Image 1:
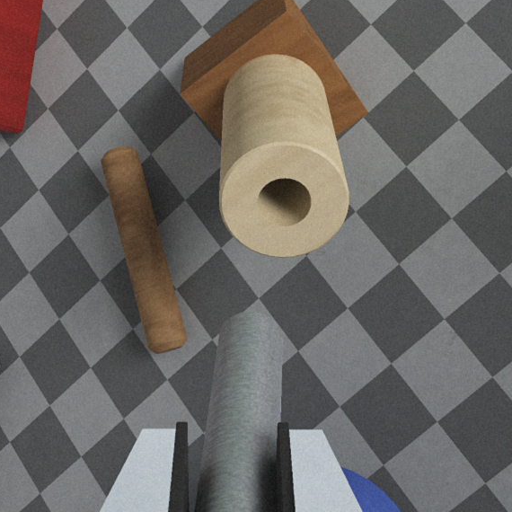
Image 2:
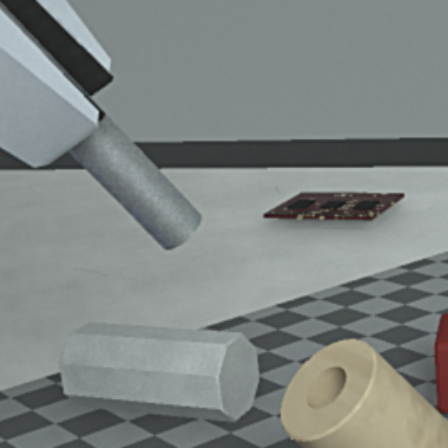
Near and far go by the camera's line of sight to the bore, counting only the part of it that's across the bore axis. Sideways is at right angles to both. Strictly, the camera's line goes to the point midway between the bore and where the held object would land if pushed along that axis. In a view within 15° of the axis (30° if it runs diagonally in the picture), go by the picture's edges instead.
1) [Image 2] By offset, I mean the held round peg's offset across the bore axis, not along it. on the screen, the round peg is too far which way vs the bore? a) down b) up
b
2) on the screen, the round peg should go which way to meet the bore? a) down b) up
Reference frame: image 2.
a
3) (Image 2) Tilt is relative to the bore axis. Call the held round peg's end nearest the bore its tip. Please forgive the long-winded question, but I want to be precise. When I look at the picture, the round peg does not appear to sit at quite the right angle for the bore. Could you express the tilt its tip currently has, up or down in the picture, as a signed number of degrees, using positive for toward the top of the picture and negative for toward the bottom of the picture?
-3°
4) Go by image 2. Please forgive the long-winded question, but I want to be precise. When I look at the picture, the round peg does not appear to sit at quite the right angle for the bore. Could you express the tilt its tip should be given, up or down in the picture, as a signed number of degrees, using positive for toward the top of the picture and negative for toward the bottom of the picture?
+3°
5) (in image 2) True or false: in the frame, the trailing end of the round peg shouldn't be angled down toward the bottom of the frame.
False
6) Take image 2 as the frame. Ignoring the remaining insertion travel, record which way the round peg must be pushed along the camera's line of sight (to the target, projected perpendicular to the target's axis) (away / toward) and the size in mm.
Toward, 4.5 mm
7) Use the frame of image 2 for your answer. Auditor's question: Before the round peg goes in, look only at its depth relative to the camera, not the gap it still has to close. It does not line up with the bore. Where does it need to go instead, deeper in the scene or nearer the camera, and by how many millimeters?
Nearer the camera, 4.5 mm
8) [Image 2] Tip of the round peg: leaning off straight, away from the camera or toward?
Toward
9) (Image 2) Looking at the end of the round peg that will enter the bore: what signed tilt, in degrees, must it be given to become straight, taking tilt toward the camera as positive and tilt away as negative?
-2°
